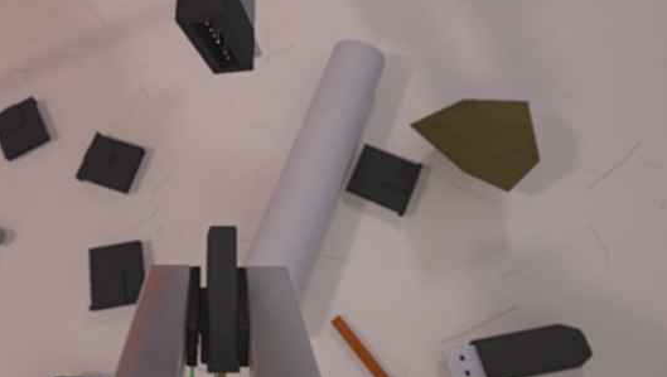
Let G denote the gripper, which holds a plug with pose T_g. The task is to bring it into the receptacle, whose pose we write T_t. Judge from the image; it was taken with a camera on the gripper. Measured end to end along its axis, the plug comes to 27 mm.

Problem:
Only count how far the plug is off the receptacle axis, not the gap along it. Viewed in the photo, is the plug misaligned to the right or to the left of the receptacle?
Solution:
Right
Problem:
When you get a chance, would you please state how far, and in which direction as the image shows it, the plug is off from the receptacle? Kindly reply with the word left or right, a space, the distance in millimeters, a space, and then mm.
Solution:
right 2.4 mm
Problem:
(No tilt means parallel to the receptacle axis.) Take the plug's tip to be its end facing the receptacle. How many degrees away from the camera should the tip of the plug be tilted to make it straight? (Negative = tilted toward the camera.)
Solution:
2°
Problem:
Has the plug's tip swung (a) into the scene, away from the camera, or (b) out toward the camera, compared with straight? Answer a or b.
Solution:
b
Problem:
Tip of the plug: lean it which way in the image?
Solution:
Right
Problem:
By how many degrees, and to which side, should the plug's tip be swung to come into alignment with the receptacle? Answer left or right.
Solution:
2 degrees, right
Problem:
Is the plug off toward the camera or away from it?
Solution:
away
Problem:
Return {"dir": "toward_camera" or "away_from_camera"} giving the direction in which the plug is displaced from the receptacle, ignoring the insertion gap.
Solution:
{"dir": "away_from_camera"}
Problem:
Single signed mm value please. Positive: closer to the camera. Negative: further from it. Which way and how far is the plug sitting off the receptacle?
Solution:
-1.7
